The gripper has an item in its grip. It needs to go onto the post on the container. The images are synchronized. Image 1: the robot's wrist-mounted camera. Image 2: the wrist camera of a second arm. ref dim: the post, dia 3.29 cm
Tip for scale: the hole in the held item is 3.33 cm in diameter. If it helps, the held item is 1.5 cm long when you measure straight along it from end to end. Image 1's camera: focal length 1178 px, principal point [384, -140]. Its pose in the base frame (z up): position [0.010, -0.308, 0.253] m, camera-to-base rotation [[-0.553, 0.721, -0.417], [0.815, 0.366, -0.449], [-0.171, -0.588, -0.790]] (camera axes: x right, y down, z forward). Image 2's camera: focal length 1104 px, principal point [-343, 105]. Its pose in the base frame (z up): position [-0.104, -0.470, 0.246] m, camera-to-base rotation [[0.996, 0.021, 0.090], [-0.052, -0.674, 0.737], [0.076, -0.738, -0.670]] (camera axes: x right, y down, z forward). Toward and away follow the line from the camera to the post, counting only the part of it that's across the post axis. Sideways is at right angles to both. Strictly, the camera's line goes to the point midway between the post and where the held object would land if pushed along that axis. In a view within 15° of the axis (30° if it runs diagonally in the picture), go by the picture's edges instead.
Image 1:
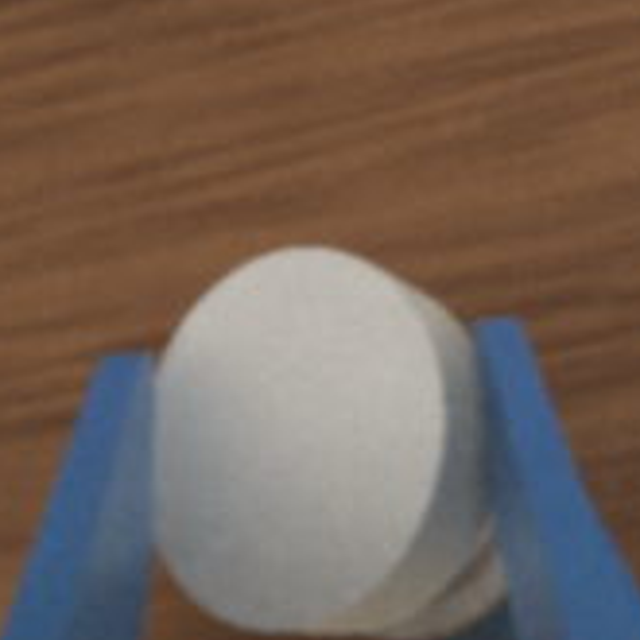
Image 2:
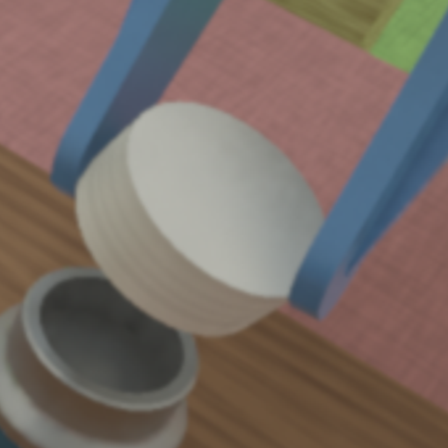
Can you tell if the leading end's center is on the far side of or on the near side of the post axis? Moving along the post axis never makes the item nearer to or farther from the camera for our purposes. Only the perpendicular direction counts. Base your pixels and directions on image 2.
Far side

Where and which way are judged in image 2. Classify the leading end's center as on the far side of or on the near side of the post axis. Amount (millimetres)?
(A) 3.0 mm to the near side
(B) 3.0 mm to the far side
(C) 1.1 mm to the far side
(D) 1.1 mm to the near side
B

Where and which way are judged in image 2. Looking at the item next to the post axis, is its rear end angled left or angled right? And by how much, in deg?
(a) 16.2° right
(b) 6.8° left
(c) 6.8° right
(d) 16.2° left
a
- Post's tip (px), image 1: [385, 455]
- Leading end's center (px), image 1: [350, 443]
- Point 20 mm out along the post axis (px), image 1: [357, 424]
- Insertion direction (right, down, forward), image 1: [0.17, 0.59, 0.79]
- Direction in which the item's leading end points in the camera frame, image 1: [0.44, 0.50, 0.75]
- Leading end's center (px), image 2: [170, 237]
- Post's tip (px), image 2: [110, 332]
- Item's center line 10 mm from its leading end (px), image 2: [207, 209]
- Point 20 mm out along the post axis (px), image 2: [150, 264]
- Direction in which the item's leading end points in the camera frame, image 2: [-0.27, 0.57, 0.78]
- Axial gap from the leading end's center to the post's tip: 25.0 mm
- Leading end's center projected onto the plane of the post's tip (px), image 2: [119, 324]
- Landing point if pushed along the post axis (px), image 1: [386, 480]

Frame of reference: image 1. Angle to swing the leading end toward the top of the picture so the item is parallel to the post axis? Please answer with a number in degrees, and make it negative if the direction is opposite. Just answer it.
-2.5

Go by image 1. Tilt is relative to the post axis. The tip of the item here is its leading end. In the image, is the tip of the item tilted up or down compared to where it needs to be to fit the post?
up
